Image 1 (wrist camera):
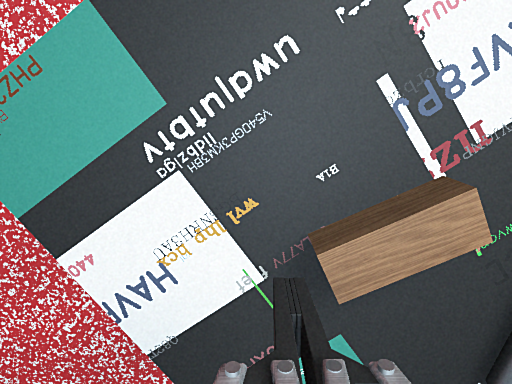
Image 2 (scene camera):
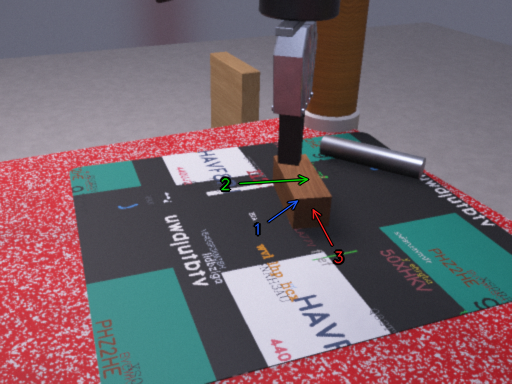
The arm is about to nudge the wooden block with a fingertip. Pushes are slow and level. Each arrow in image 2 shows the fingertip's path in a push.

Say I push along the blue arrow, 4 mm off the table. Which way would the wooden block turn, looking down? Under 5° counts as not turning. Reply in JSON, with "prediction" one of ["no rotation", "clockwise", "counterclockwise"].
{"prediction": "counterclockwise"}
